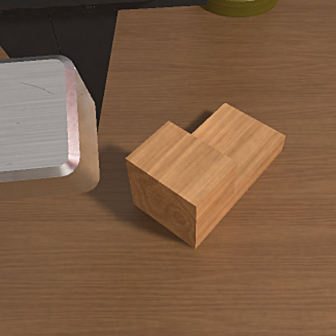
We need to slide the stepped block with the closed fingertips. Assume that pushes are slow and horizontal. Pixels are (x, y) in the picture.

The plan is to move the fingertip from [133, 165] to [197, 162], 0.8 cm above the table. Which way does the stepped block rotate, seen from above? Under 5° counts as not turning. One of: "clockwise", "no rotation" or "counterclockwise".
clockwise
